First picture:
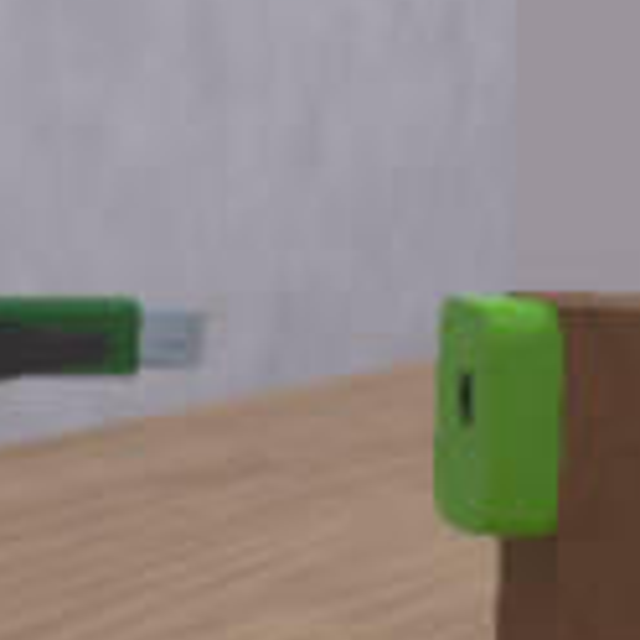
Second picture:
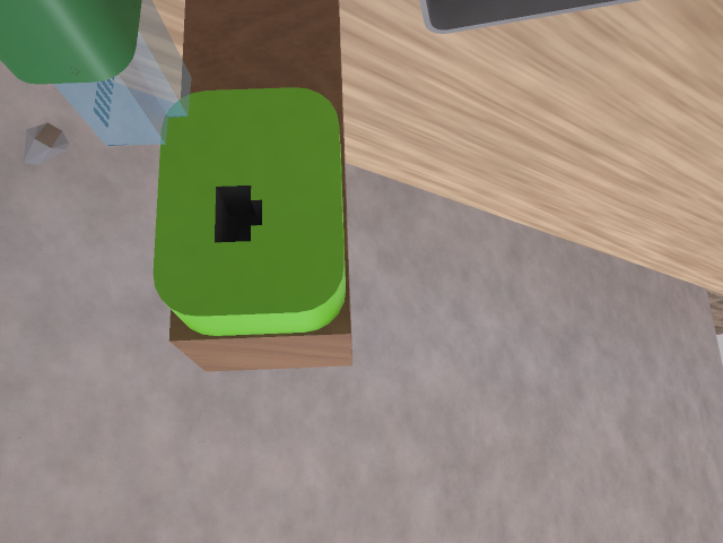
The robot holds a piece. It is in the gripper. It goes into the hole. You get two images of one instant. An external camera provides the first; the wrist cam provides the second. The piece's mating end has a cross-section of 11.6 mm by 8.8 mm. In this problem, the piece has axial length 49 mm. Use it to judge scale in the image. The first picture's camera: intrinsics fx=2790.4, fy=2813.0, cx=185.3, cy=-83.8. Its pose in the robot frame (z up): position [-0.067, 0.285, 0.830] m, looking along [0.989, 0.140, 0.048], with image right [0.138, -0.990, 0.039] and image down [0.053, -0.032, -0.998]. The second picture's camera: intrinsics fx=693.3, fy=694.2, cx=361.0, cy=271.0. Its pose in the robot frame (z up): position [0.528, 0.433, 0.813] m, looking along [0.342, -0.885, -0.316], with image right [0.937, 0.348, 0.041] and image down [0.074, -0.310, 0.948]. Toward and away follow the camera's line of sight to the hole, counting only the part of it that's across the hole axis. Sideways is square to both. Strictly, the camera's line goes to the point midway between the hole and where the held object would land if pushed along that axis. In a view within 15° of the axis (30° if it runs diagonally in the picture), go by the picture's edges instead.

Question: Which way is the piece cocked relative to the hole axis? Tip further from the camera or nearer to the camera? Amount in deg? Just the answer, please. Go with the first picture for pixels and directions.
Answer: Further, 4°
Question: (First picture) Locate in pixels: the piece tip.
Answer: (200, 338)
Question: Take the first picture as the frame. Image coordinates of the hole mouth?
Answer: (466, 398)
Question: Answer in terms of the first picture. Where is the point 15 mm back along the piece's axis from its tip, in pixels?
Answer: (133, 337)
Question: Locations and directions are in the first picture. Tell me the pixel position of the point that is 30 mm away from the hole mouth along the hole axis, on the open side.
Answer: (334, 397)
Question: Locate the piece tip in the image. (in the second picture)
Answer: (142, 99)
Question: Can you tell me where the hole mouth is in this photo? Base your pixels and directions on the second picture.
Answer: (233, 213)
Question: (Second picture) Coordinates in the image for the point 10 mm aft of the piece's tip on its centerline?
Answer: (104, 43)
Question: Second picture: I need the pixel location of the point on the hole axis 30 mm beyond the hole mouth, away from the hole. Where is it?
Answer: (199, 138)
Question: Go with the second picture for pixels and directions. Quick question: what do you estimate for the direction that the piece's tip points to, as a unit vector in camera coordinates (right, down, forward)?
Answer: [0.07, 0.31, 0.95]
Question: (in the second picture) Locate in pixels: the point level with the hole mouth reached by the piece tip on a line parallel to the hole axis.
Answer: (235, 270)
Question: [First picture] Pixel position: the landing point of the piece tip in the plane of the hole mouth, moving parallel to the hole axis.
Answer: (467, 342)
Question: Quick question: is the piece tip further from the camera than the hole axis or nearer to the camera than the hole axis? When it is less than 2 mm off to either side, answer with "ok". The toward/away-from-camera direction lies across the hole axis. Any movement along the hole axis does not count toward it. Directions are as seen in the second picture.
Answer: Nearer
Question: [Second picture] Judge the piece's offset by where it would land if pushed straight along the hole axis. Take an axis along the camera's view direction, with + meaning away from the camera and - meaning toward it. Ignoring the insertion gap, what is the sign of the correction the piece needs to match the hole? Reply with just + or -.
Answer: +
